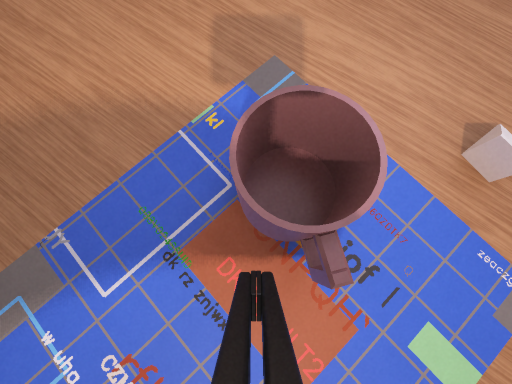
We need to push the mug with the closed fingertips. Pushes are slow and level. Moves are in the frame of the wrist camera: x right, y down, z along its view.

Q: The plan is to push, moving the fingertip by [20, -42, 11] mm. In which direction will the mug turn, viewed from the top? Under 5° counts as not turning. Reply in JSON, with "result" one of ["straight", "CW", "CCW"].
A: {"result": "straight"}

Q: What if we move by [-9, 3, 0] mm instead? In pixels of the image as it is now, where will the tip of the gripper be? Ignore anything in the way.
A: [237, 288]

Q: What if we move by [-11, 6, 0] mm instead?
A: [234, 294]
